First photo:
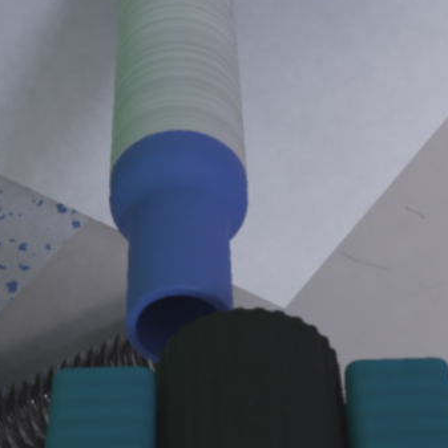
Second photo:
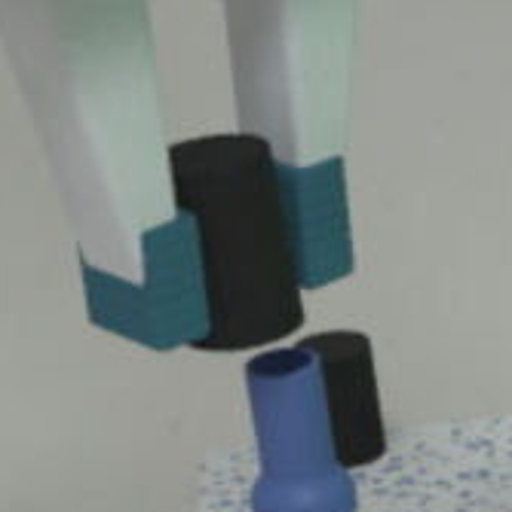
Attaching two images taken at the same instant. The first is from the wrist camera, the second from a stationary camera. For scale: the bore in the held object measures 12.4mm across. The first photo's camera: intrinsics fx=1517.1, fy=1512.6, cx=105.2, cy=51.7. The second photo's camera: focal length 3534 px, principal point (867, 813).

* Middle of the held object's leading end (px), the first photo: (246, 372)
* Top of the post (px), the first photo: (180, 328)
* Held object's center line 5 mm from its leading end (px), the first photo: (249, 412)
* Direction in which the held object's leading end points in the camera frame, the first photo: [0.03, -0.58, 0.81]
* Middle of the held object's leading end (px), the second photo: (244, 329)
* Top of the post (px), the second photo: (281, 361)
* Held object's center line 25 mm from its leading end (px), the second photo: (208, 162)
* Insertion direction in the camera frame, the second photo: [0.06, 0.85, 0.52]
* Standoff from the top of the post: 8 mm
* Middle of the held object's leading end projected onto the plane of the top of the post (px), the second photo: (252, 378)
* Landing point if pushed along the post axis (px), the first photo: (243, 317)

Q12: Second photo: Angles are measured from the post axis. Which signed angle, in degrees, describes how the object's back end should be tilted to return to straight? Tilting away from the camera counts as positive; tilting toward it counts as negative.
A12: -3°

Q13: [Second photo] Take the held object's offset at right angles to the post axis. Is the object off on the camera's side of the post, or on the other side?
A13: the camera's side

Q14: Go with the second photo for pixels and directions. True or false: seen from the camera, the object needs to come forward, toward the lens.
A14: False

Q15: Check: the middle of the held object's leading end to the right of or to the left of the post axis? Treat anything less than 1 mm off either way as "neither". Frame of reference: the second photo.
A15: Left

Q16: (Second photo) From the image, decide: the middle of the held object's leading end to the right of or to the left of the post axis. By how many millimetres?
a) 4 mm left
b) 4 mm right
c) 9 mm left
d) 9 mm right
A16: a

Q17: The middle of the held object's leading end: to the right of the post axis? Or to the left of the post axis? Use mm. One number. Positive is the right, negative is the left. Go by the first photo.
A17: +6

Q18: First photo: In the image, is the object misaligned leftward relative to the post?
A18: No

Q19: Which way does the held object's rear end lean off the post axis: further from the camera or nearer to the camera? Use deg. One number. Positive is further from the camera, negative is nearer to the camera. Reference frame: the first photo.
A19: +4
